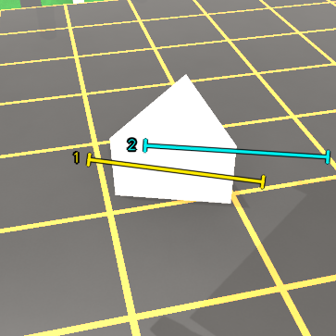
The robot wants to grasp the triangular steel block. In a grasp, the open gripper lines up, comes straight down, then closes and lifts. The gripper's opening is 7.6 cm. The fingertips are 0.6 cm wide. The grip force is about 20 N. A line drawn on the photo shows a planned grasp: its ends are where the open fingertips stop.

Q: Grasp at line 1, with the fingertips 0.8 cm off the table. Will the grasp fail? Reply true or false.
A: false
